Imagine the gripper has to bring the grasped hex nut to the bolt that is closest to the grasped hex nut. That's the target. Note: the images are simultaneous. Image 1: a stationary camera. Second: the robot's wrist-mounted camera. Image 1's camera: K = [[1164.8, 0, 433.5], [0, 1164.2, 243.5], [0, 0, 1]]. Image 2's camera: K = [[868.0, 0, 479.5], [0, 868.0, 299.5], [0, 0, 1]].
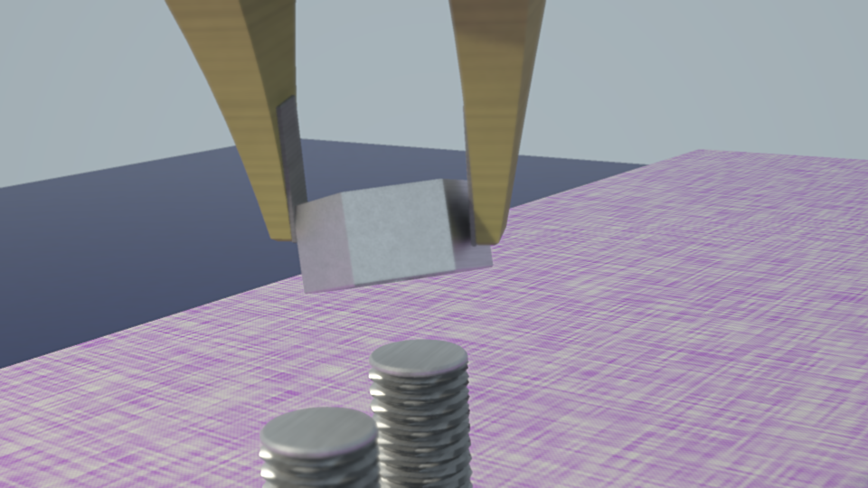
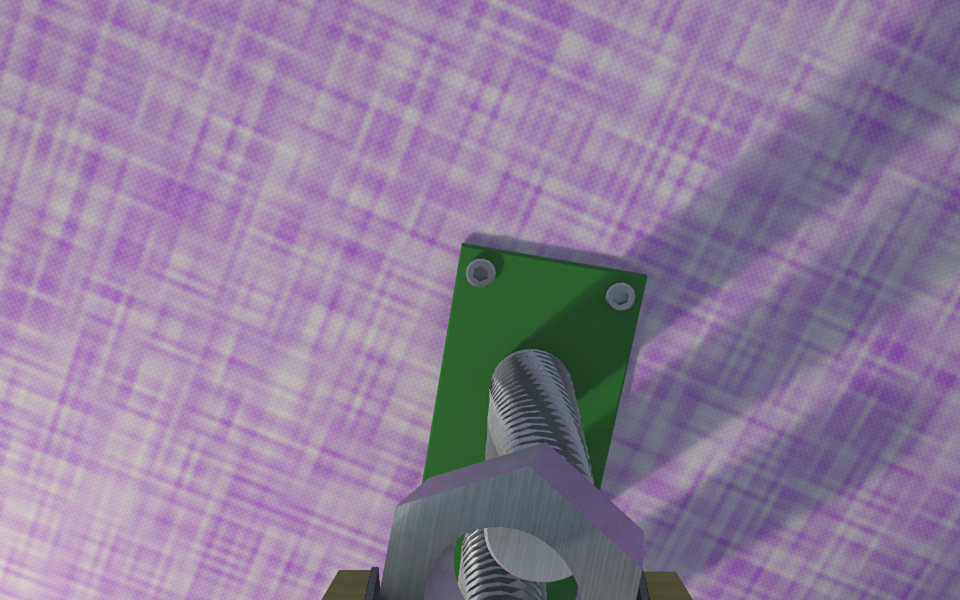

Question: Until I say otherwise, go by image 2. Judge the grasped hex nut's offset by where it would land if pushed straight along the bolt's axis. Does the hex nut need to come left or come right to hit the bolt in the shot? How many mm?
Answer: Right, 3.6 mm
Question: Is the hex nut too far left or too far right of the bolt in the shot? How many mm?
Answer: Left, 3.6 mm
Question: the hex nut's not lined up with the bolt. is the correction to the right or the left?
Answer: to the right
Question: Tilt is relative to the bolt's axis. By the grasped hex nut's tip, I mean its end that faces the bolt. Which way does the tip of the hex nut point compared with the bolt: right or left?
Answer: Right
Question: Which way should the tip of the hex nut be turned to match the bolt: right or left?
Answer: Left
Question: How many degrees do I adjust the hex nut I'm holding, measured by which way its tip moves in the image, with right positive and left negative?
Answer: -9°
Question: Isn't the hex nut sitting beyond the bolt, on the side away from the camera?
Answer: No
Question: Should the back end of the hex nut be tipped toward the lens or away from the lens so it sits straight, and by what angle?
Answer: Away from the lens, 14°
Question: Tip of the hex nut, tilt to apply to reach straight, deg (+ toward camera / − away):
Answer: 14°
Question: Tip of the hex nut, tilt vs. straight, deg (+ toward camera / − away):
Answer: -14°
